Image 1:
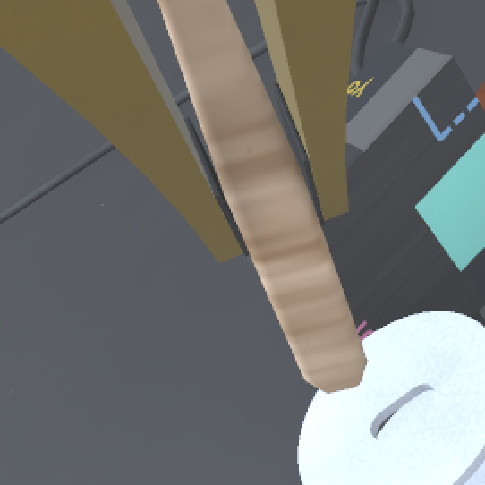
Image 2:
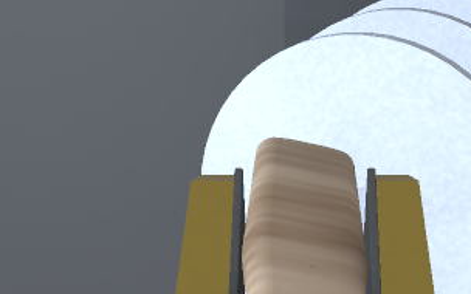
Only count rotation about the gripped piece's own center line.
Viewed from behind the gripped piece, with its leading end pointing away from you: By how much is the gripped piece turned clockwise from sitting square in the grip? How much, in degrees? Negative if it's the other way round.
12.2
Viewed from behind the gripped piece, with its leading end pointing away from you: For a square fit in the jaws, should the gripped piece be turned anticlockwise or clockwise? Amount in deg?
anticlockwise, 12.2°
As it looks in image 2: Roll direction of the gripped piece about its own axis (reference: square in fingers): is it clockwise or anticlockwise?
clockwise
